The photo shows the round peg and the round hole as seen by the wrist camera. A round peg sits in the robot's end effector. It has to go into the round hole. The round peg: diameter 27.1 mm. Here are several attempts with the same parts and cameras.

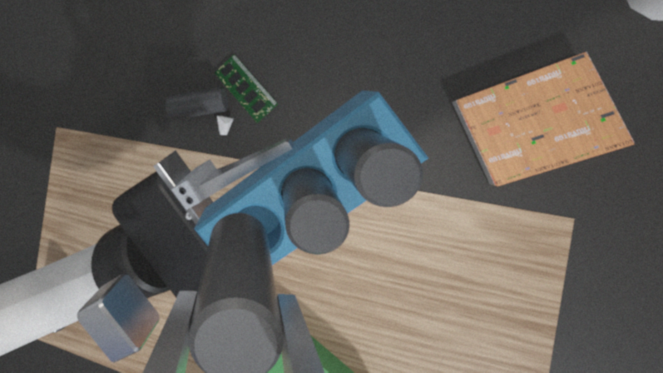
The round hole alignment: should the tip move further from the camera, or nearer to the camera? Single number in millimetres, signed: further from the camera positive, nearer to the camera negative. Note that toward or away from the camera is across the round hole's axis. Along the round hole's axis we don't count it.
+8
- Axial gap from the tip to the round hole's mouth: 29 mm

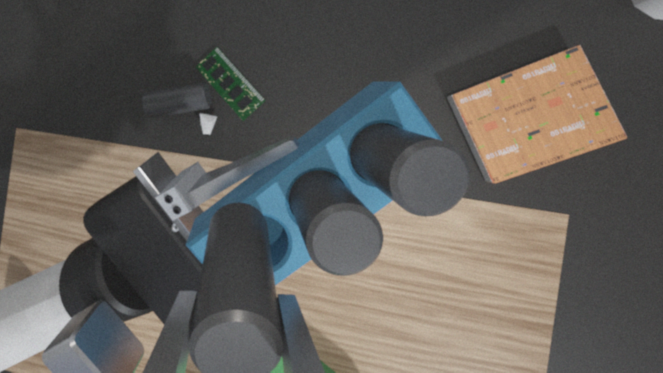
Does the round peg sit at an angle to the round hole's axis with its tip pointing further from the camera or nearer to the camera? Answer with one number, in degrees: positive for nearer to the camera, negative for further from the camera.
+7
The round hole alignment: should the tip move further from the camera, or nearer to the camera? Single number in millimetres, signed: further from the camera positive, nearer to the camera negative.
+10
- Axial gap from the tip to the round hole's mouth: 2 mm

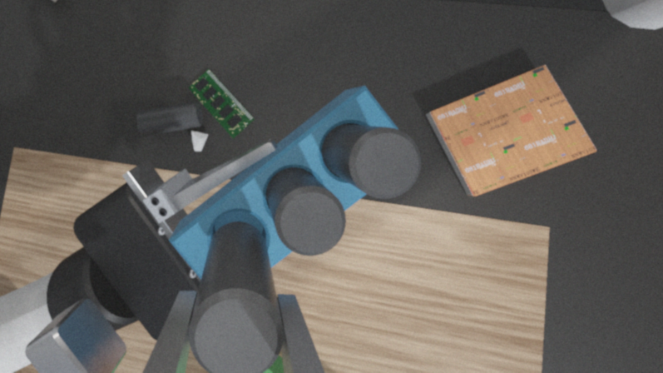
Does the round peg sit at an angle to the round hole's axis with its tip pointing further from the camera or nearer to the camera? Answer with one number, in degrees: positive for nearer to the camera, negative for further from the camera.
-1
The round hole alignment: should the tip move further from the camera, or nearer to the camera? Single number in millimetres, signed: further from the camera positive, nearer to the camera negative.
-1
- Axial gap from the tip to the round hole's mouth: 10 mm

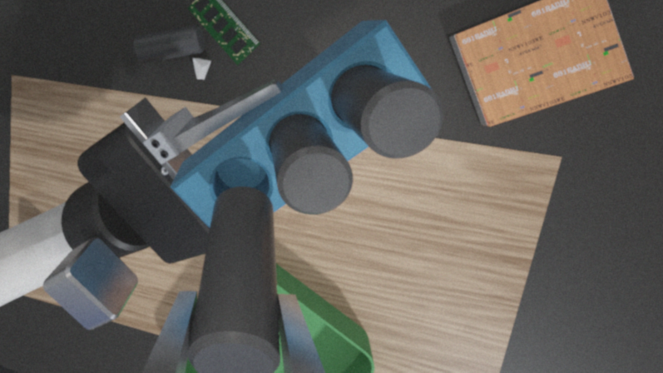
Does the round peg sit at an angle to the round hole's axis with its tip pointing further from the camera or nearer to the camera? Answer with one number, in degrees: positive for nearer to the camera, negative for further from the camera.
+12
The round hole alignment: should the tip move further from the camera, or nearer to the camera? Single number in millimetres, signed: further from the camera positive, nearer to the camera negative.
-3
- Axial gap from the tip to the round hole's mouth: 14 mm

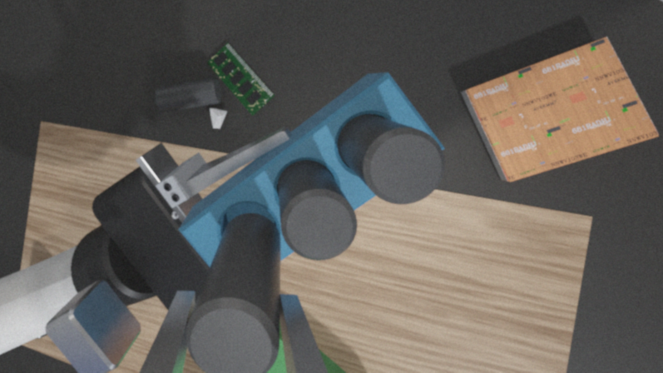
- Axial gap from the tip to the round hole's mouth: 7 mm

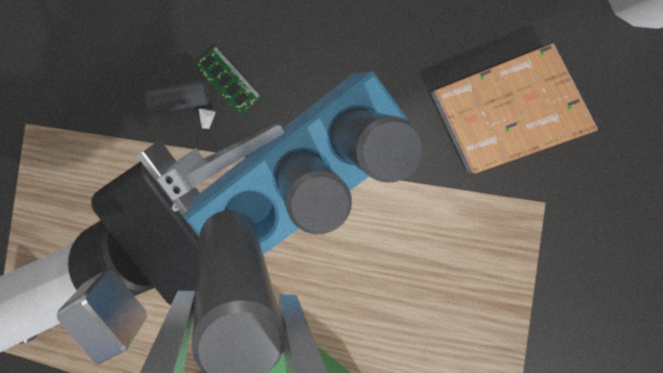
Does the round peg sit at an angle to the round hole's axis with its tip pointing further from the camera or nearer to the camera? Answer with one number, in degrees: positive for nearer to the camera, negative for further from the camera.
+2
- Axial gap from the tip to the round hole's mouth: 23 mm
